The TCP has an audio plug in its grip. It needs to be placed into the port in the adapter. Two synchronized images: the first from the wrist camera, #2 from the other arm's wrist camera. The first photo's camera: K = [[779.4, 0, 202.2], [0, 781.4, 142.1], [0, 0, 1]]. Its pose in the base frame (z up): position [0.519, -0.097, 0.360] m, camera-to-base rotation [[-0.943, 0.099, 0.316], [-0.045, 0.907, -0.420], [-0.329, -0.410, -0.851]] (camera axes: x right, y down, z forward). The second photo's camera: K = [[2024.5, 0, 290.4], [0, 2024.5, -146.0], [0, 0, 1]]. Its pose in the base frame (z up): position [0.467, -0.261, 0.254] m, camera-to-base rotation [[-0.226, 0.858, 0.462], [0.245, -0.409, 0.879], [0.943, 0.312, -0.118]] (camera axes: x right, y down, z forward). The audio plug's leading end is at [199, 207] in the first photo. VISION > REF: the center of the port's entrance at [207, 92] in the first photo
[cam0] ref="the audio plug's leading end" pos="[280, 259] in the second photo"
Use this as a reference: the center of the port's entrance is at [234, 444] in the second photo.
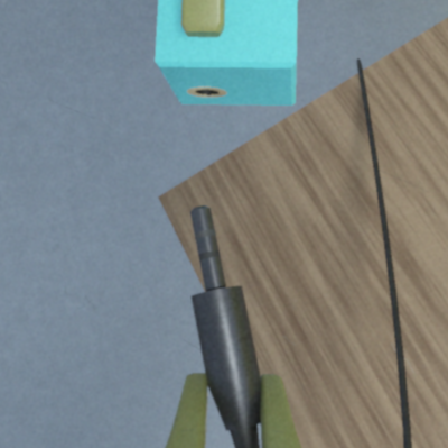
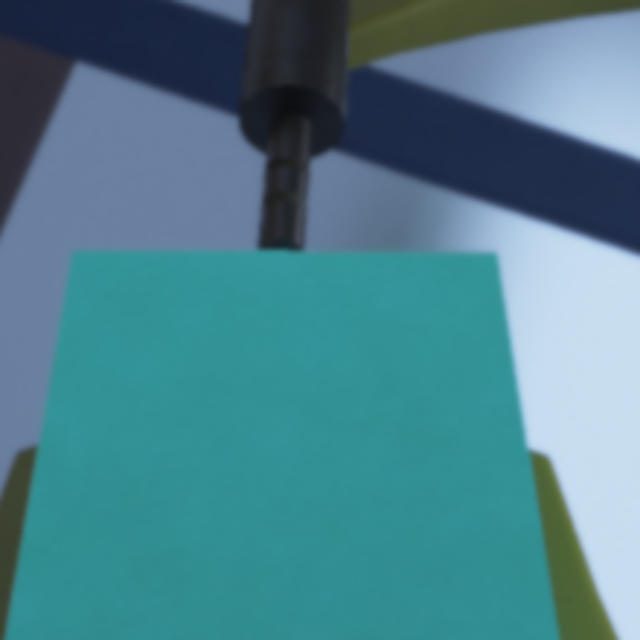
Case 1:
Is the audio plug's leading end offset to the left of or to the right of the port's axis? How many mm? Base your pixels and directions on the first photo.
left, 0.4 mm
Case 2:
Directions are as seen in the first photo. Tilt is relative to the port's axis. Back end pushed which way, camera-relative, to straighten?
Away from the camera.
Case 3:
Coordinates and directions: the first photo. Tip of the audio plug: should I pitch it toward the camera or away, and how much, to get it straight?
Toward, 5°
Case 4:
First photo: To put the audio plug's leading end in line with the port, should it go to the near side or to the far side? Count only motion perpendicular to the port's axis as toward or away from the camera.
far side
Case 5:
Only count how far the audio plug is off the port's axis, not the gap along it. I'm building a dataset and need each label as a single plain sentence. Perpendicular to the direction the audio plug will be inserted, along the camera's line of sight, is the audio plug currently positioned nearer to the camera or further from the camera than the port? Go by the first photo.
It is positioned nearer to the camera.
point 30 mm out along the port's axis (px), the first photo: [199, 266]
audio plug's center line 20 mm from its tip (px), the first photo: [223, 328]
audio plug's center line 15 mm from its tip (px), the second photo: [291, 114]
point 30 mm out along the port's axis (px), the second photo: [245, 187]
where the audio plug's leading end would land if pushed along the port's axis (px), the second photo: [278, 445]
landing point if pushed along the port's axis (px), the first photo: [204, 88]
